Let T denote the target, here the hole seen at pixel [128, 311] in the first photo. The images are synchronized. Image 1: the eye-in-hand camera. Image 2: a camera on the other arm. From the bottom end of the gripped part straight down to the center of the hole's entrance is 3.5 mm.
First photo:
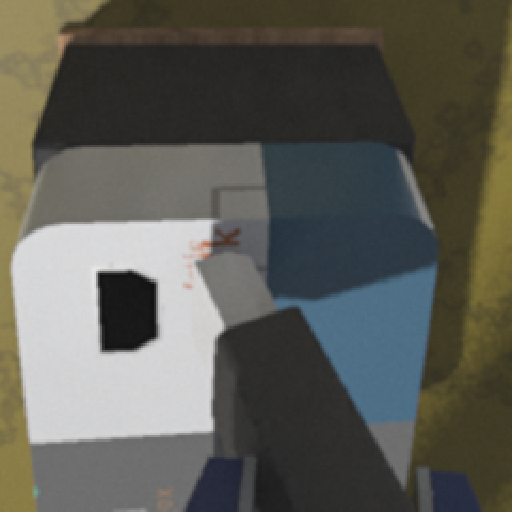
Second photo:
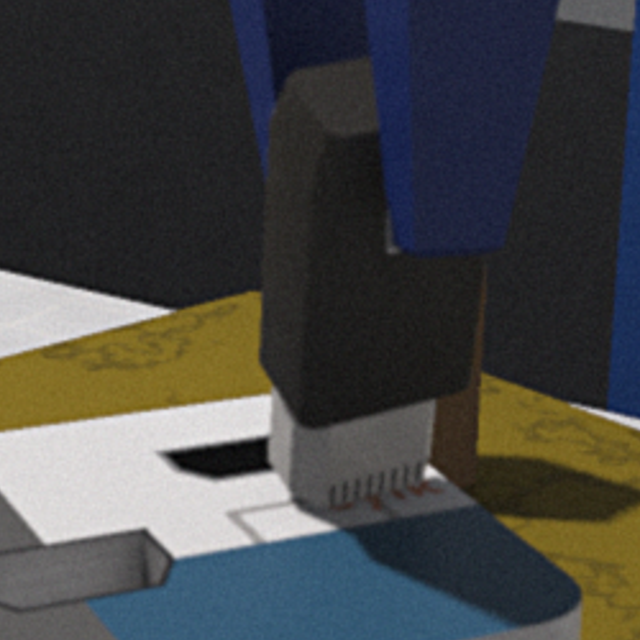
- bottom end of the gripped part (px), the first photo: (219, 290)
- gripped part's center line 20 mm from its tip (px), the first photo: (264, 381)
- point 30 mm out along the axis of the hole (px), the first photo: (111, 455)
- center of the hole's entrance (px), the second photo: (249, 456)
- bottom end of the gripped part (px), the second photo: (356, 468)
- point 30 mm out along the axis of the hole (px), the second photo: (251, 234)
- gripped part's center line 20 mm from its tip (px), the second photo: (367, 348)
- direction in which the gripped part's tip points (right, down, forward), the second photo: [-0.15, 0.73, 0.66]
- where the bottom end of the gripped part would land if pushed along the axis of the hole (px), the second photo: (355, 494)
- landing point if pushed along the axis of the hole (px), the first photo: (219, 276)

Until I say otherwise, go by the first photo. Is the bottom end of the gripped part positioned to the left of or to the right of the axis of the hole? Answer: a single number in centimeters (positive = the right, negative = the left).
1.63

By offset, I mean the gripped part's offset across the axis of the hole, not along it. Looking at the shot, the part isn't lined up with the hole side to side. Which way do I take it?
Left

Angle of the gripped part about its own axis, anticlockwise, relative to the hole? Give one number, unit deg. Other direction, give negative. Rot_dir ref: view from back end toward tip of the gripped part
0

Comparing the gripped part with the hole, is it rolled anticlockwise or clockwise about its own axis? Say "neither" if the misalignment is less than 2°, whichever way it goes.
neither

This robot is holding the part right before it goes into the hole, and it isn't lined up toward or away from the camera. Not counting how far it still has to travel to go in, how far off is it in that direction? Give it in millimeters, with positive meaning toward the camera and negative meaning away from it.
+8.0 mm

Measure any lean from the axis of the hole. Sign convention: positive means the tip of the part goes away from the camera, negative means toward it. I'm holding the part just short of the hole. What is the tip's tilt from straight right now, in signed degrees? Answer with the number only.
-6

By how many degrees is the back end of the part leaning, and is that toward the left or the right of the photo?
20°, toward the right.

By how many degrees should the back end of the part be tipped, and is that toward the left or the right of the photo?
20°, toward the left.
